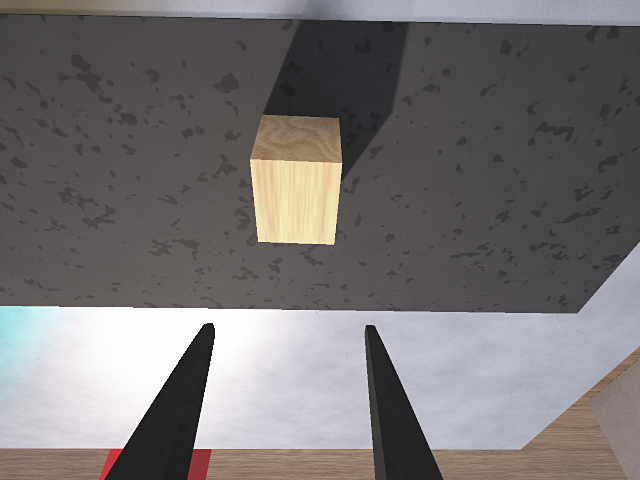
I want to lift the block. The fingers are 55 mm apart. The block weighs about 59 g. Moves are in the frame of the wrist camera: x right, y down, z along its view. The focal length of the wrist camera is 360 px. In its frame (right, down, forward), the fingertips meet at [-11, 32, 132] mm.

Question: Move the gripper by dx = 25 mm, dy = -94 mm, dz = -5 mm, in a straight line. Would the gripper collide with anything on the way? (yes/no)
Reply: no
